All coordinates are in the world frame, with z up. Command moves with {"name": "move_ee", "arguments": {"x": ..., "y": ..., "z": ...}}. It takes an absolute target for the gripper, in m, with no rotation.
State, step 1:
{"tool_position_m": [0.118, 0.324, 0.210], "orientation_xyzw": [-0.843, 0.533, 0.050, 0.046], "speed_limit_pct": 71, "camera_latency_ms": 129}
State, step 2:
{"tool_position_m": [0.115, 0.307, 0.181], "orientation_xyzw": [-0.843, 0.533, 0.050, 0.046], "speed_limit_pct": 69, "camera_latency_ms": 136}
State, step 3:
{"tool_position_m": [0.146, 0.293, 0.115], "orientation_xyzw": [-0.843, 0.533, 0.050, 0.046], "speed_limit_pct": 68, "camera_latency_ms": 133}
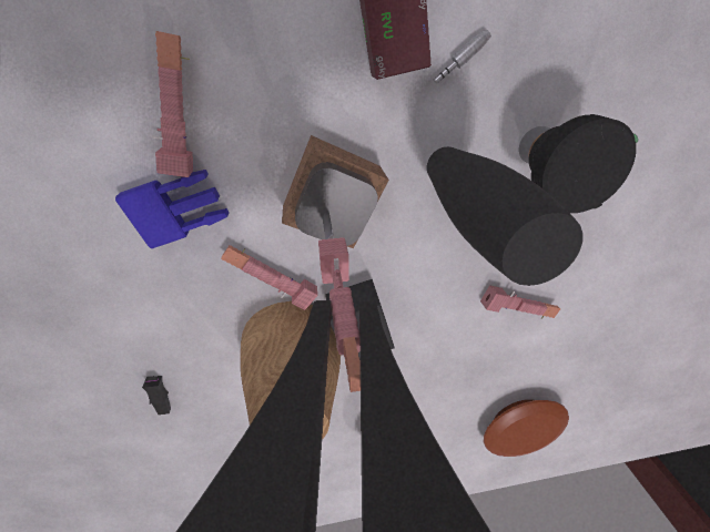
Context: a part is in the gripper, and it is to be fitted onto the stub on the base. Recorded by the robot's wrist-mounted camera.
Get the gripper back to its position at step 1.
{"name": "move_ee", "arguments": {"x": 0.118, "y": 0.324, "z": 0.210}}
